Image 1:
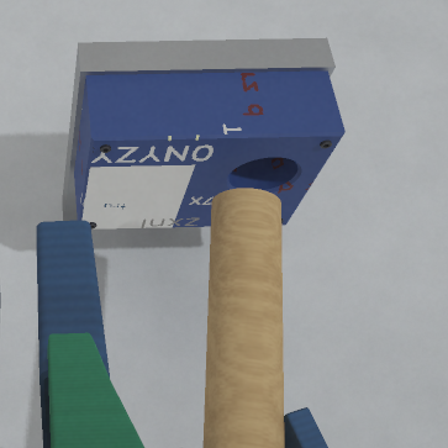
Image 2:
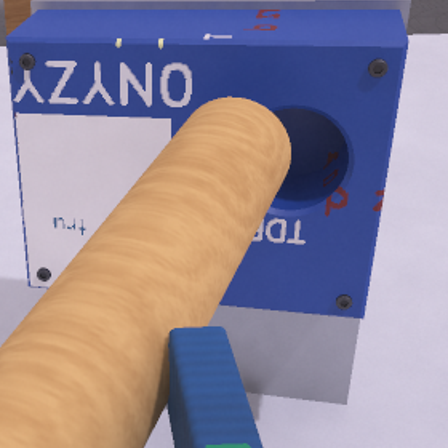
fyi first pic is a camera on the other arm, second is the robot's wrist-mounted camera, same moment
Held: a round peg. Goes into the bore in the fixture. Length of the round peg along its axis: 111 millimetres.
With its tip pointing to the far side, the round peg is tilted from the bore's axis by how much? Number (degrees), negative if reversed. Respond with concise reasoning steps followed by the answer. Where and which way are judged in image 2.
Tip at (234, 151)
50 mm back along its center line: (156, 267)
If it were straight, that would be at (206, 263)
The difference has a component of 13.9 px to the far side
At about 5.02 px/mm, that's 13.9 / 5.02 = 2.8 mm
Its back end leans asin(2.8 / 50) = 3° that way, so its tip points to the near side
Final answer: -3
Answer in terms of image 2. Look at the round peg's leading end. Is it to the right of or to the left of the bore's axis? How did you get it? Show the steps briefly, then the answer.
Tip at (234, 151), bore at (290, 162)
Gap along the axis ≈ 16.9 mm
Pushed straight in, it lands at (240, 123)
Its miss has a component of 55.5 px left
Scale that way ≈ 4.35 px/mm
Offset = 55.5 / 4.35 = 12.8 mm
Final answer: left
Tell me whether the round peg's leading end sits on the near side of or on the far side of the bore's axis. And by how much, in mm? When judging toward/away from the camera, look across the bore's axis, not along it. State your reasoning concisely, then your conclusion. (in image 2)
Image 2: tip at (234, 151), bore at (290, 162)
Image 1: tip at (246, 204), bore at (263, 176)
Let g be the gap along the axis, d the offset away from image 2's camera, and s the offset to the right in image 2
s ≈ -12.8 mm
In image 2 it looks -1.9 mm out along the axis: 0.39 g + 0.92 d + 0.07 s = -1.9
In image 1 it looks 8.6 mm out along the axis: 0.88 g + 0.44 d + 0.21 s = 8.6
Solving: g = 17.0 mm, d = -8.3 mm
Final answer: near side, 8.3 mm
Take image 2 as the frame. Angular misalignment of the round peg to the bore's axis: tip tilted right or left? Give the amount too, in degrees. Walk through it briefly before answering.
Tip at (234, 151)
50 mm back along its center line: (156, 267)
If it were straight, that would be at (206, 263)
The difference has a component of 48.8 px left
At about 5.88 px/mm, that's 48.8 / 5.88 = 8.3 mm
Its back end leans asin(8.3 / 50) = 10° that way, so its tip points right
Final answer: right, 10°
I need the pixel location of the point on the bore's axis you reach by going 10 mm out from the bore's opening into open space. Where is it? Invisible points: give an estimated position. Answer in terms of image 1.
(268, 199)
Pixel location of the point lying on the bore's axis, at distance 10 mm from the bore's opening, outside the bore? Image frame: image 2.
(288, 180)
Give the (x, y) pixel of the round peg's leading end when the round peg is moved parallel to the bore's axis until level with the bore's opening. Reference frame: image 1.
(238, 164)
